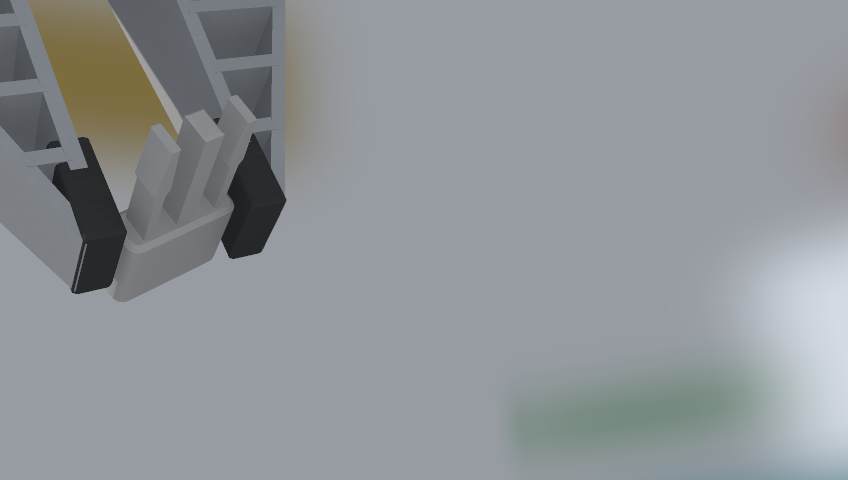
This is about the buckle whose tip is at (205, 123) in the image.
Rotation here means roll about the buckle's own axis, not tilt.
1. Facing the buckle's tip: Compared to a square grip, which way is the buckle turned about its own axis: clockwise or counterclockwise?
Counterclockwise
